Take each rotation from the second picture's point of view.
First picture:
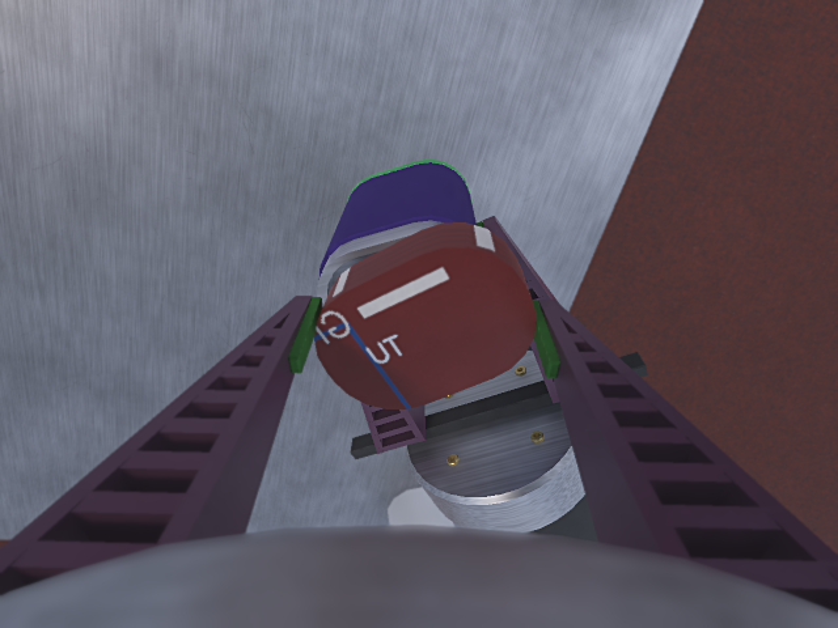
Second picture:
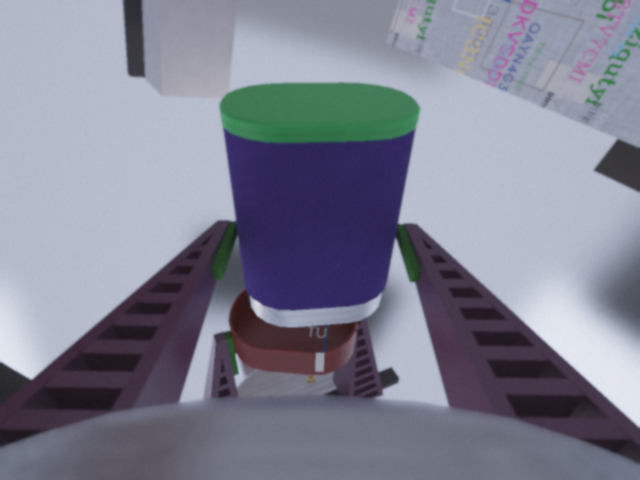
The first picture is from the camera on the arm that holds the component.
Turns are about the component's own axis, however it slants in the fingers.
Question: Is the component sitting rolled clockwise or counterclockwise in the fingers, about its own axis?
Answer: Clockwise
